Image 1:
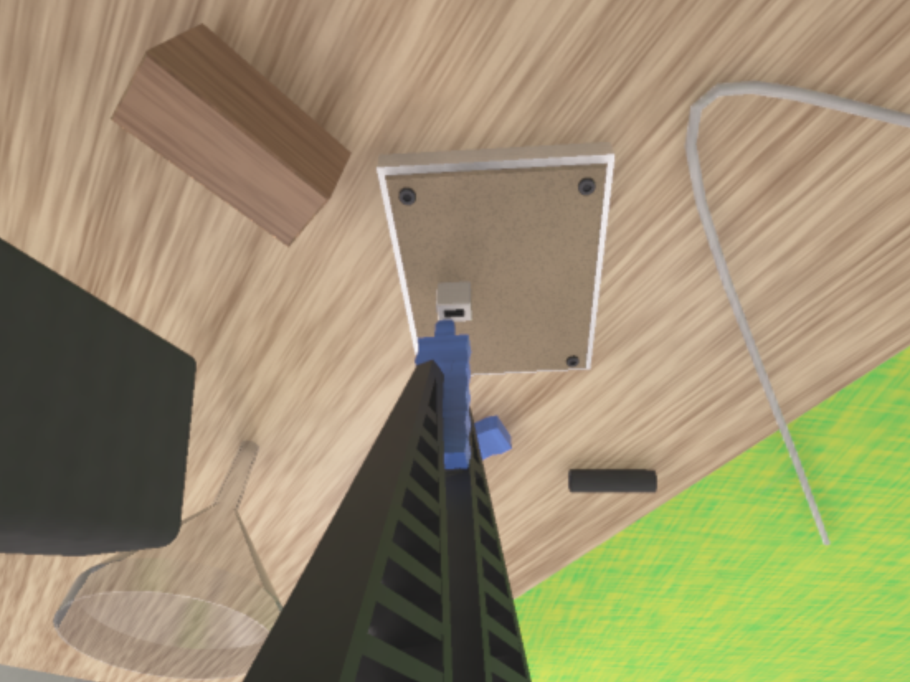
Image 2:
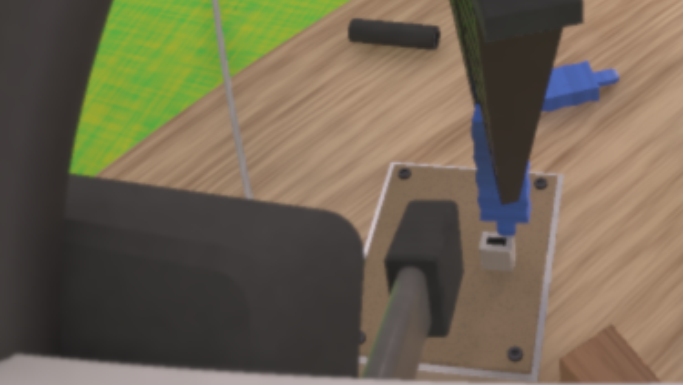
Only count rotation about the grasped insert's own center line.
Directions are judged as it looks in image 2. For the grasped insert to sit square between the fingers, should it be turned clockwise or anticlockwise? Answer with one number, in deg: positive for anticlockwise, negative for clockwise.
20.6
